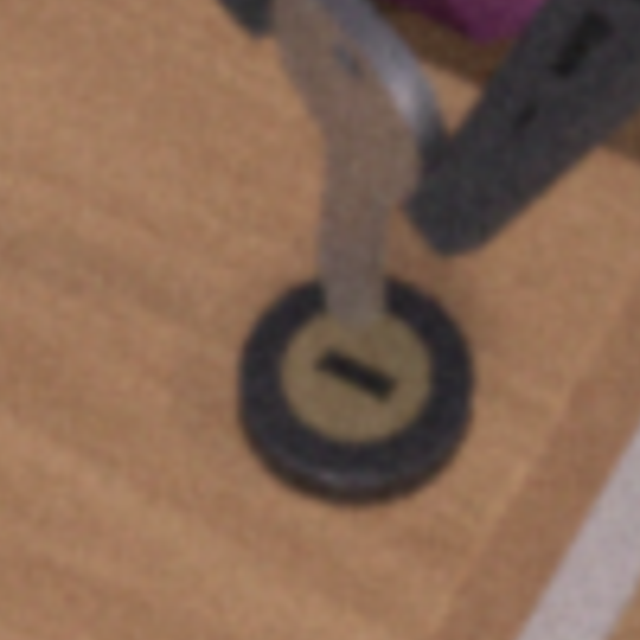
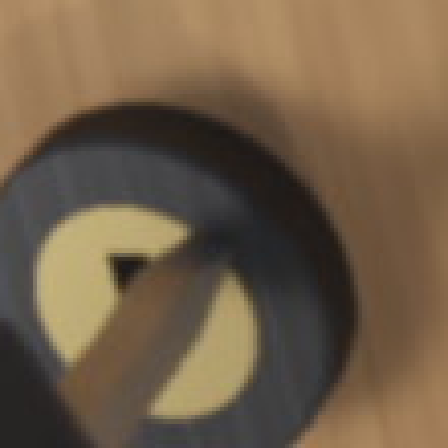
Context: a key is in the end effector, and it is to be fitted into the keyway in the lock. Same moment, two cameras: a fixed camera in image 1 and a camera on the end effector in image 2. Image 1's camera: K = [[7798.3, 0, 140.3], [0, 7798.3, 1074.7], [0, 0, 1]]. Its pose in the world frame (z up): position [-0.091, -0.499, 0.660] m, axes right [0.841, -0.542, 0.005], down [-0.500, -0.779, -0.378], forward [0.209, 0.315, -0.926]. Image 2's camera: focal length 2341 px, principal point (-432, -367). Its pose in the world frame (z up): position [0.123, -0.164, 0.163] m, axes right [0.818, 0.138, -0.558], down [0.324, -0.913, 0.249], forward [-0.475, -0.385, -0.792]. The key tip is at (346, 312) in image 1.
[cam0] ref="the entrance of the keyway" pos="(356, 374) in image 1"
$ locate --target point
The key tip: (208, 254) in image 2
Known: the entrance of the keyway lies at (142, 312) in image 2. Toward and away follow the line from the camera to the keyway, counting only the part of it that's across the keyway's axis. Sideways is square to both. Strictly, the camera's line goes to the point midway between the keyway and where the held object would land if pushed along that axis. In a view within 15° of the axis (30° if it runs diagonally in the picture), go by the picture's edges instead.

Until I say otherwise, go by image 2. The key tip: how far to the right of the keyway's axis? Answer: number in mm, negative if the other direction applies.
0.9
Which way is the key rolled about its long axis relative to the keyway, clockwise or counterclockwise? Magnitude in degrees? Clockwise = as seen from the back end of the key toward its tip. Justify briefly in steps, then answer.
Across its tip, its midline runs from (188, 247) to (228, 263)
Matched to the keyway, that would run from (189, 255) to (228, 254)
So it's rolled about 25° clockwise
Answer: 25 degrees clockwise
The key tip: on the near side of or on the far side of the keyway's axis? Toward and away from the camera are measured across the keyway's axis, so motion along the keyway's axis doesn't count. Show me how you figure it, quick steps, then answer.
Image 2: tip at (208, 254), keyway at (142, 312)
Image 1: tip at (346, 312), keyway at (356, 374)
Let g be the gap along the axis, d the offset away from image 2's camera, and s the offset to the right in image 2
s ≈ 0.9 mm
In image 2 it looks -4.7 mm out along the axis: 0.6 g + 0.8 d = -4.7
In image 1 it looks 5.4 mm out along the axis: 0.46 g - 0.83 d + 0.32 s = 5.4
Solving: g = 0.2 mm, d = -6.0 mm
Answer: near side
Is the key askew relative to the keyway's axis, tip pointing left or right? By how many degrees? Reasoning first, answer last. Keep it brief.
Tip at (208, 254)
10 mm back along its center line: (142, 343)
If it were straight, that would be at (142, 343)
The difference has a component of 0.0 px right
At about 20.65 px/mm, that's 0.0 / 20.65 = 0.0 mm
Its back end leans asin(0.0 / 10) = 0° that way
Answer: 0 degrees
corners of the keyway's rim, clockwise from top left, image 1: (326, 345), (400, 380), (386, 403), (312, 368)
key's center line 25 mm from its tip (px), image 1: (354, 175)
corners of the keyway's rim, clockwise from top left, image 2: (105, 253), (148, 253), (180, 372), (137, 370)
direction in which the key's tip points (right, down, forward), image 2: [0.56, -0.25, 0.79]
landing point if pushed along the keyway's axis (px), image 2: (209, 253)
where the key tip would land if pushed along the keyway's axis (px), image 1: (346, 313)
